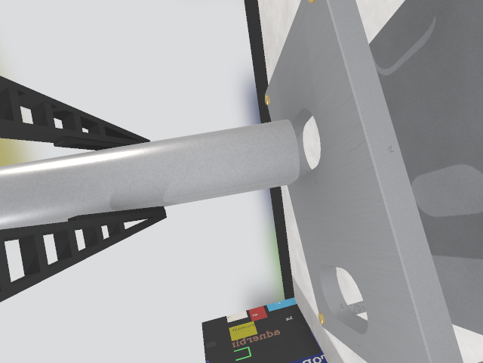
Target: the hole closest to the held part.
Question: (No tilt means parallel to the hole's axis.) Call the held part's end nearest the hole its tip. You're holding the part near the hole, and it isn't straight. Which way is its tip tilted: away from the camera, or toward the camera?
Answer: toward
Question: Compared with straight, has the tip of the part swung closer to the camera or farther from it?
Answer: closer
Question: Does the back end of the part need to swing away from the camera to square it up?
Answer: No
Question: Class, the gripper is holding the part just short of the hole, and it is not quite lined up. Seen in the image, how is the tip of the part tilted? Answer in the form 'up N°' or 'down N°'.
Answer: down 2°
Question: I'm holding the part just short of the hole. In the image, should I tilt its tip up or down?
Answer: Up
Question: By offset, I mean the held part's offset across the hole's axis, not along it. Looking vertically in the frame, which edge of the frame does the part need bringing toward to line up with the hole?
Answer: The top edge
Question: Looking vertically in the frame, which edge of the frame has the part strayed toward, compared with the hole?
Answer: The bottom edge
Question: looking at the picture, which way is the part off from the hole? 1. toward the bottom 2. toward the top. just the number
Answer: 1
